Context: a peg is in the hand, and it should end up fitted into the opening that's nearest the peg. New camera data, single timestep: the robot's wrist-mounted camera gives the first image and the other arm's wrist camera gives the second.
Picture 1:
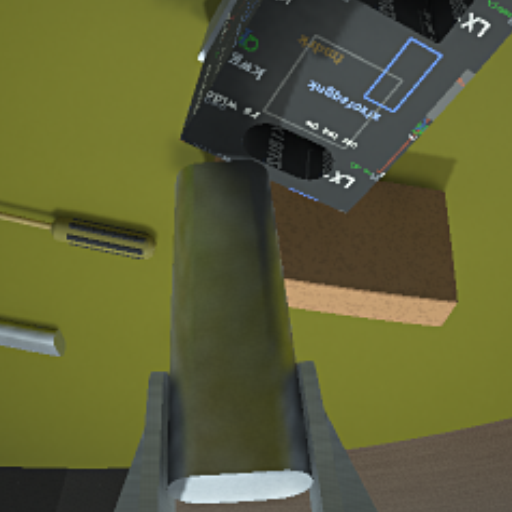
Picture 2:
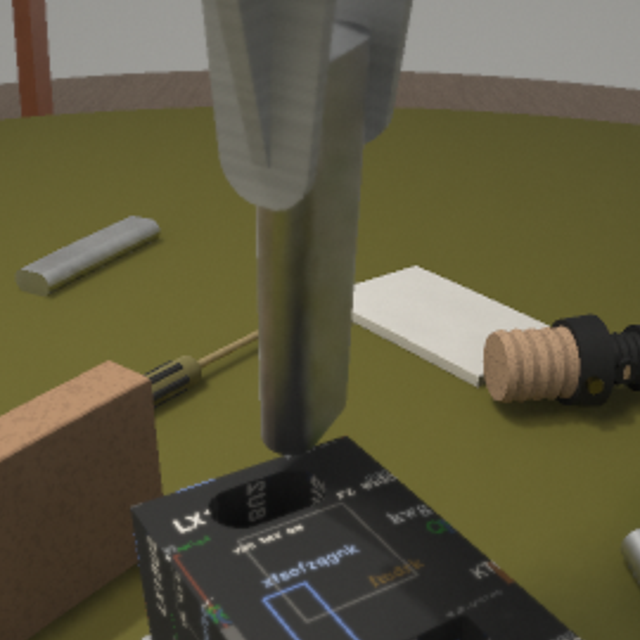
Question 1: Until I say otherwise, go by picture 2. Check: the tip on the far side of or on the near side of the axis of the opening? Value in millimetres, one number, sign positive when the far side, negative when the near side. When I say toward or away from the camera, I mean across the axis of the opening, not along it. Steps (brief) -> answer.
Picture 2: tip at (304, 417), opening at (268, 498)
Picture 1: tip at (222, 180), opening at (288, 152)
Let g be the gap along the axis, d the offset away from picture 2's camera, and s the offset to the right in picture 2
s ≈ 8.2 mm
In picture 2 it looks 17.6 mm out along the axis: 0.8 g + 0.6 d - 0.02 s = 17.6
In picture 1 it looks -16.8 mm across the axis (right is positive): -0.81 d - 0.59 s = -16.8
Solving: g = 11.1 mm, d = 14.8 mm
Answer: 14.8
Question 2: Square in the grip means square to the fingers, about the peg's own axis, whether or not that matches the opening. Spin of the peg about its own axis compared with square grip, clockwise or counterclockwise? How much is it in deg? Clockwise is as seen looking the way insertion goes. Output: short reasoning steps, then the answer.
Across its tip, its midline runs from (280, 407) to (329, 427)
Square in the fingers, that would run from (280, 407) to (329, 427)
So it's rolled about 0°
Answer: 0°
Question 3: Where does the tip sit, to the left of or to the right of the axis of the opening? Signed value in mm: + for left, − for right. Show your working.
Tip at (304, 417), opening at (268, 498)
Gap along the axis ≈ 11.1 mm
Pushed straight in, it lands at (304, 458)
Its miss has a component of 37.2 px right
Scale that way ≈ 4.52 px/mm
Offset = 37.2 / 4.52 = 8.2 mm
Answer: -8.2
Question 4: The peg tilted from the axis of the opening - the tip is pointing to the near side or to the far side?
far side
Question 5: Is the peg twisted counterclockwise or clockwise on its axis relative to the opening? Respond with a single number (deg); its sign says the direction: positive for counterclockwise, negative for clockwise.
29
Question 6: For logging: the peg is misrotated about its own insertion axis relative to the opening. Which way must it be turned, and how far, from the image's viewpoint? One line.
clockwise 29 degrees
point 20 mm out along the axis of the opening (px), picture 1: (282, 206)
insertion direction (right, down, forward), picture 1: [0.13, -0.64, 0.76]
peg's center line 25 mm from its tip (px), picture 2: (306, 329)
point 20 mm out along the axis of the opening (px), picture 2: (265, 418)
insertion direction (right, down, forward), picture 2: [-0.03, 0.79, 0.62]
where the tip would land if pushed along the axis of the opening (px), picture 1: (228, 151)
